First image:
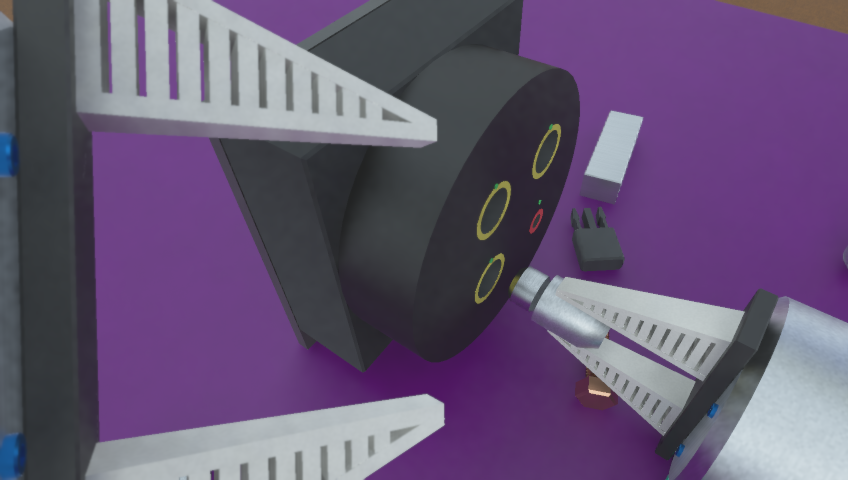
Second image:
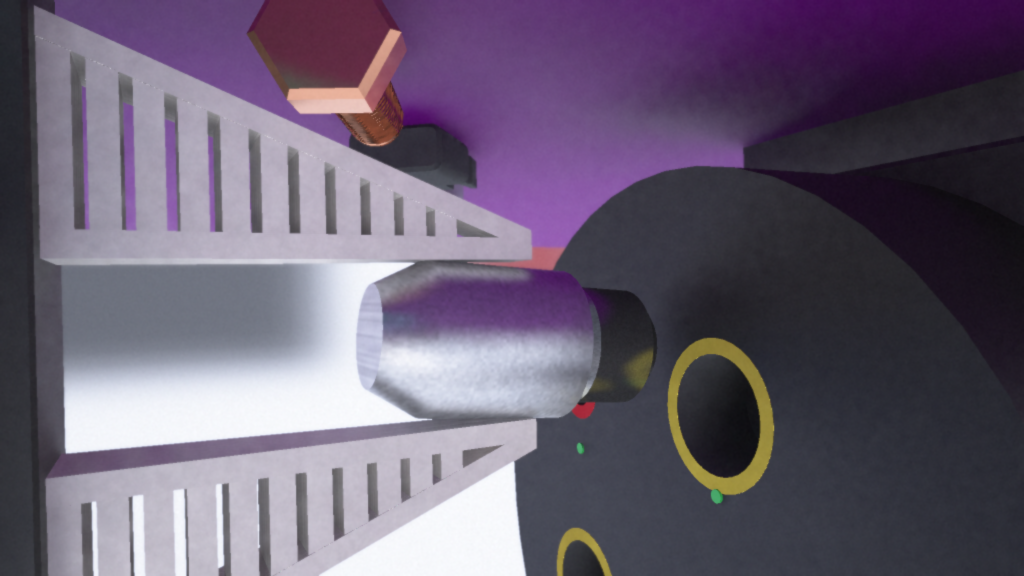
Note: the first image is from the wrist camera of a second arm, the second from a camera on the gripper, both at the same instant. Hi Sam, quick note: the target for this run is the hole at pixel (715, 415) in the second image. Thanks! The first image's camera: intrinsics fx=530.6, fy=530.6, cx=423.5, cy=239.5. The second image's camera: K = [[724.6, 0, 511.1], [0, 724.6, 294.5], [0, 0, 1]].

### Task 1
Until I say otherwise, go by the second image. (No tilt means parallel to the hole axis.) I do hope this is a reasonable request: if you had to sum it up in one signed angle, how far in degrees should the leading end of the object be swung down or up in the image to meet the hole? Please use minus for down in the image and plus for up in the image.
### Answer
+5°

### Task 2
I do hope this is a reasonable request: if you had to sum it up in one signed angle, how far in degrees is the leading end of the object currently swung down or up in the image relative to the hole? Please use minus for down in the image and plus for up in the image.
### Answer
-5°

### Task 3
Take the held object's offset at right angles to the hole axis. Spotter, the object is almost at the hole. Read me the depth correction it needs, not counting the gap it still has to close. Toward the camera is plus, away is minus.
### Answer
+10 mm

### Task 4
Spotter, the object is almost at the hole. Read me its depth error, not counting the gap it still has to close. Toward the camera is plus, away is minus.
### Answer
-10 mm

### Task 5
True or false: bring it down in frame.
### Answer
True

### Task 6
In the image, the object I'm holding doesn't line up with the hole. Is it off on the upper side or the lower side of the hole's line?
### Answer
upper
